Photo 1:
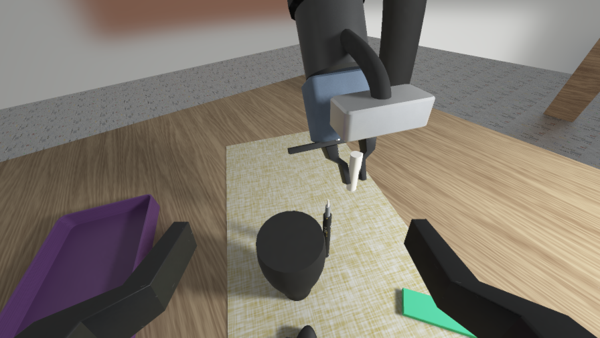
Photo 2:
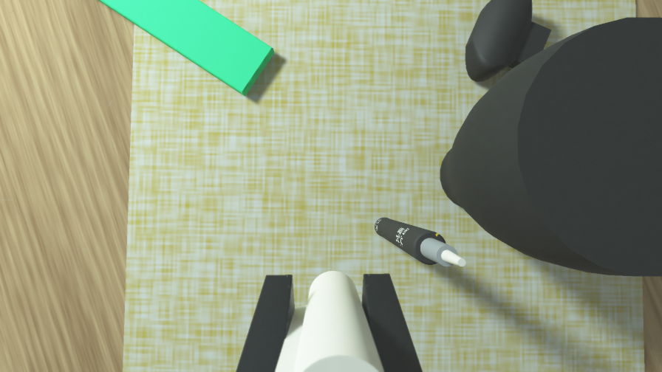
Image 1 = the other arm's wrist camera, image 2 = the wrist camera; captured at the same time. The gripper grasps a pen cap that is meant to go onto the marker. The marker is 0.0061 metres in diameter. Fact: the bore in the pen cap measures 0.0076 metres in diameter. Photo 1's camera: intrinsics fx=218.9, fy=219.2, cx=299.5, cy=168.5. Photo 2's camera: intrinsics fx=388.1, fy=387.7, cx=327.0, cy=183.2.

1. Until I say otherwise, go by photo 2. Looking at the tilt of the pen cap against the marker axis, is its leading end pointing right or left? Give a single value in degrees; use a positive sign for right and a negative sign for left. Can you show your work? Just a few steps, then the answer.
Leading end at (333, 294)
30 mm back along its center line: (336, 344)
If it were straight, that would be at (336, 344)
The difference has a component of 0.0 px right
At about 6.78 px/mm, that's 0.0 / 6.78 = 0.0 mm
Its rear end leans asin(0.0 / 30) = 0° that way
So: 0
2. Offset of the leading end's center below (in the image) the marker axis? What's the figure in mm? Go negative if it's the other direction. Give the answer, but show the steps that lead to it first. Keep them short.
Leading end at (333, 294), marker at (461, 262)
Gap along the axis ≈ 1.7 mm
Pushed straight on, it lands at (333, 293)
Its miss has a component of 30.4 px down in the image
Scale that way ≈ 4.39 px/mm
Offset = 30.4 / 4.39 = 6.9 mm
So: 6.9
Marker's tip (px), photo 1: (328, 199)
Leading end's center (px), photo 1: (351, 188)
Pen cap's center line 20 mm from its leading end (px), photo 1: (352, 175)
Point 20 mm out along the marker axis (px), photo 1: (329, 186)
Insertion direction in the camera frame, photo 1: [0.05, 0.75, 0.66]
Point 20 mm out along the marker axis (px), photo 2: (500, 280)
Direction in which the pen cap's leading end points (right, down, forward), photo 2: [0.00, 0.04, 1.00]
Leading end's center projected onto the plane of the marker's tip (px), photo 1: (350, 189)
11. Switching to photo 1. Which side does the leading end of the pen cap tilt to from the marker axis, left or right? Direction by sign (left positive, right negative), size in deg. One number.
0
